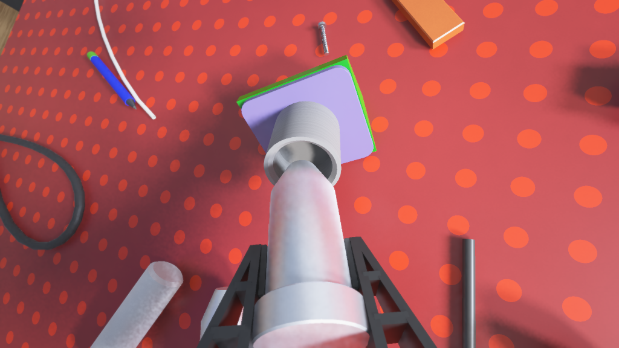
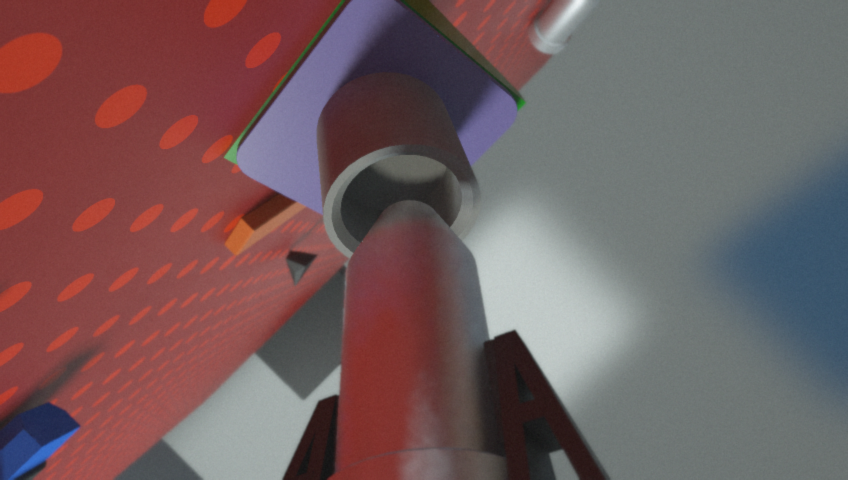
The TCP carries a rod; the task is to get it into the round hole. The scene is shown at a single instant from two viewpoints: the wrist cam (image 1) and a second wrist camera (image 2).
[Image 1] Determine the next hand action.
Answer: Tilt the rod's back end 7.2° left, pivoting on its tip. Move the rod 0.11 cm farther from the camera. Then slide it straight in.
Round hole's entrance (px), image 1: x=302, y=169
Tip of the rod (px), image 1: x=301, y=171
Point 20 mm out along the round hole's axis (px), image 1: x=298, y=202
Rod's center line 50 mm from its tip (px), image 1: x=308, y=283
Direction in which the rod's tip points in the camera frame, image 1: [-0.06, -0.67, 0.74]
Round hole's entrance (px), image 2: x=403, y=212
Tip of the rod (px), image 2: x=408, y=223
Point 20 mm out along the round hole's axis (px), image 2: x=420, y=279
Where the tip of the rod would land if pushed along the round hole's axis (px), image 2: x=406, y=215
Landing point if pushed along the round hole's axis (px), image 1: x=302, y=167
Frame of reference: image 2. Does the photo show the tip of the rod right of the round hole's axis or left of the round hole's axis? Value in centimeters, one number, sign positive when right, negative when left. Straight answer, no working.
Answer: 0.04
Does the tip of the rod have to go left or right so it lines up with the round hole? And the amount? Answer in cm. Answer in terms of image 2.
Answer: Left, 0.04 cm
